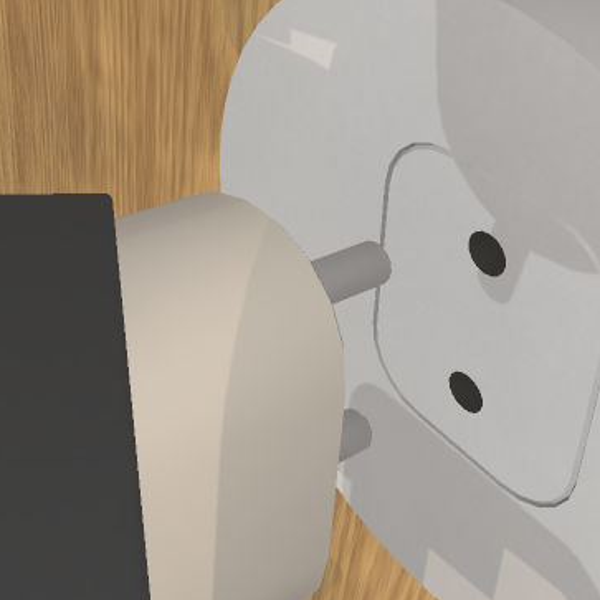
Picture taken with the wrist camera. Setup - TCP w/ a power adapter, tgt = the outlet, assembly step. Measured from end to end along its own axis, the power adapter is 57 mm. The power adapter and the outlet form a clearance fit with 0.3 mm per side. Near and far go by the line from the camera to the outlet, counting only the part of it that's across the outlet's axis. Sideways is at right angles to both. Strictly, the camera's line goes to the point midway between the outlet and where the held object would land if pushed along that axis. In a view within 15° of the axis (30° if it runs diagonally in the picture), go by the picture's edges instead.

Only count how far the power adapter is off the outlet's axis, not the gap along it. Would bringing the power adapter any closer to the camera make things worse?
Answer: Yes

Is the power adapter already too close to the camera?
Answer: Yes

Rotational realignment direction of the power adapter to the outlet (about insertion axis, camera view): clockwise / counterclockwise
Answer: clockwise

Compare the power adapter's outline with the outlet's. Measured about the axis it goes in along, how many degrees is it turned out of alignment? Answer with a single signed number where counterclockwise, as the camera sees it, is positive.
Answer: +7 degrees

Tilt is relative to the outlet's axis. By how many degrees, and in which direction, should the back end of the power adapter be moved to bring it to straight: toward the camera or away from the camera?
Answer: 11°, away from the camera

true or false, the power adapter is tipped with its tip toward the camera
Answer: false

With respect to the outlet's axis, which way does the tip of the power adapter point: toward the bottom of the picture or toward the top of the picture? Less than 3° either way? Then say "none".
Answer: none
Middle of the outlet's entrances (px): (475, 326)
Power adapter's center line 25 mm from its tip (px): (168, 434)
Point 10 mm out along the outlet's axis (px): (401, 362)
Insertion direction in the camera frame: [0.88, -0.32, 0.36]
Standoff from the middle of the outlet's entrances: 14.0 mm
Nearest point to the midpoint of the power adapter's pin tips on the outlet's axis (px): (370, 378)
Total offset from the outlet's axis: 3.6 mm
